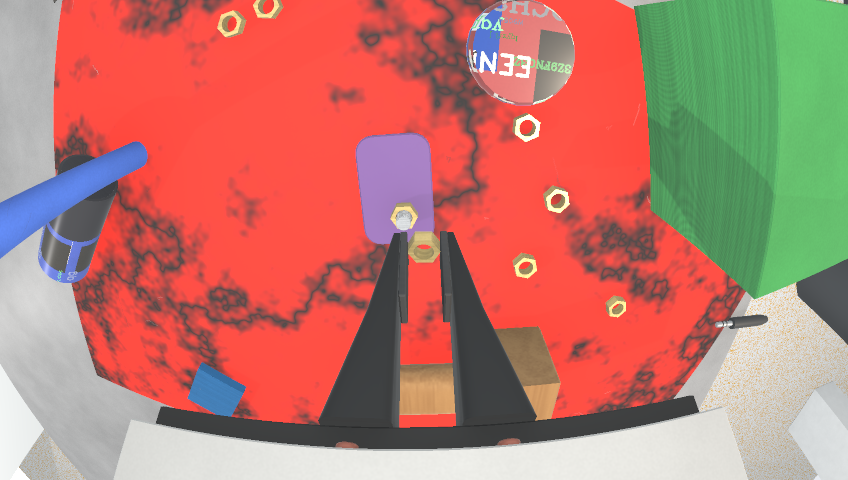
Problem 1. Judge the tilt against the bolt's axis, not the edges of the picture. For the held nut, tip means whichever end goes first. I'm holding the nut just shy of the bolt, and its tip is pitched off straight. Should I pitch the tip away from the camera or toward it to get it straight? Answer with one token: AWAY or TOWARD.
AWAY
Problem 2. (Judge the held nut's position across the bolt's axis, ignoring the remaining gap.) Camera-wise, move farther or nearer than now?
Farther
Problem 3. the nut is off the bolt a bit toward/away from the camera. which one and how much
toward, 2.7 mm
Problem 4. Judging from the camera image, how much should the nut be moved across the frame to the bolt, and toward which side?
7.8 mm toward the left
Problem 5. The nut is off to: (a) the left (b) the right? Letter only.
b
